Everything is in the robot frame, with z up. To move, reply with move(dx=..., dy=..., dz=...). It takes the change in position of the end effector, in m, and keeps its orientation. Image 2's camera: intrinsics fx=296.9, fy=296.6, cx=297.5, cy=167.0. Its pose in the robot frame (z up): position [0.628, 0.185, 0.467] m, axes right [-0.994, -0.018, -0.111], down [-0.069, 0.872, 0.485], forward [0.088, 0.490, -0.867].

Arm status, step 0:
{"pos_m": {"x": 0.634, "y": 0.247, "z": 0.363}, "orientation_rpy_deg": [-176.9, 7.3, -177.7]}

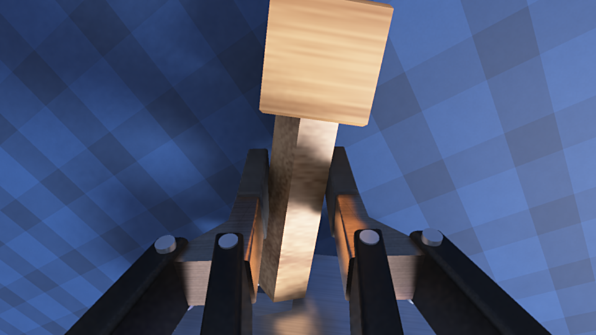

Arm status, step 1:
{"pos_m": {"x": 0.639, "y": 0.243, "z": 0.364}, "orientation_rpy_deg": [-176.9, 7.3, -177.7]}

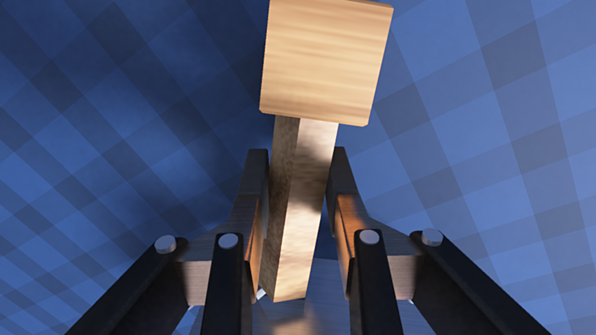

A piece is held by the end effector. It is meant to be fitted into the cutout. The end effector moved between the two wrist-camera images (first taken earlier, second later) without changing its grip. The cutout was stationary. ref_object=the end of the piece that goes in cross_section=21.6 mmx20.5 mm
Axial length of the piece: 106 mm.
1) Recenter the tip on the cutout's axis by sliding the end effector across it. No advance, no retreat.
move(dx=0.000, dy=0.000, dz=0.001)
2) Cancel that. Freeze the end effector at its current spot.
move(dx=0.000, dy=0.000, dz=0.000)
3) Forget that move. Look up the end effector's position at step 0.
{"x": 0.634, "y": 0.247, "z": 0.363}
